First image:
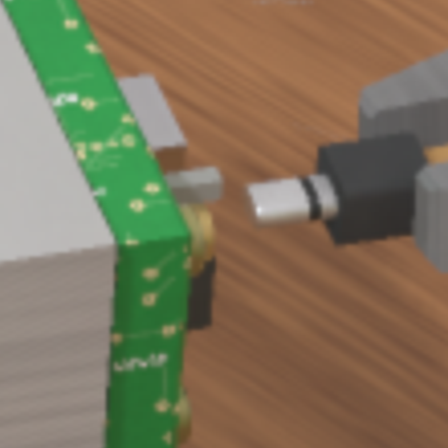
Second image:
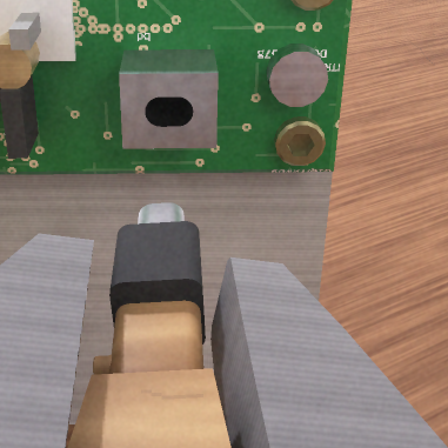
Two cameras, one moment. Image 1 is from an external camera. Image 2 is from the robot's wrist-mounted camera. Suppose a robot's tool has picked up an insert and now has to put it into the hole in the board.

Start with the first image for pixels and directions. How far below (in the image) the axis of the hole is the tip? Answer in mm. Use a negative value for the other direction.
7.4
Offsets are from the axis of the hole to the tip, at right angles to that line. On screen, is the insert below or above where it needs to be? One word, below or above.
below
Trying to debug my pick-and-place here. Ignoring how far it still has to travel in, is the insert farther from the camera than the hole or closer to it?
Farther
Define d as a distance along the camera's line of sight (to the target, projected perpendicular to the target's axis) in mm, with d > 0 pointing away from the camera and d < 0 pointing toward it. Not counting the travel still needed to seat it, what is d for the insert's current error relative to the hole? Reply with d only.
5.0
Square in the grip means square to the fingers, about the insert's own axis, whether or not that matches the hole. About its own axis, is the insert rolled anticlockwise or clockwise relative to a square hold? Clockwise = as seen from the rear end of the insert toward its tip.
anticlockwise
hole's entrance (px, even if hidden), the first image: (166, 146)
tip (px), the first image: (250, 207)
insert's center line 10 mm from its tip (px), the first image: (344, 193)
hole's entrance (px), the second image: (169, 111)
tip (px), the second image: (161, 214)
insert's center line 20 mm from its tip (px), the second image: (158, 331)
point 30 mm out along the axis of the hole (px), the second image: (167, 251)
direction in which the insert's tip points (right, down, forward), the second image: [-0.01, -0.47, 0.88]
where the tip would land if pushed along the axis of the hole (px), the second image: (162, 178)
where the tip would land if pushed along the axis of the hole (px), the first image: (164, 220)
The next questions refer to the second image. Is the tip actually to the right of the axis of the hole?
no
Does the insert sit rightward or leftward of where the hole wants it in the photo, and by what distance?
Leftward, 0.7 mm
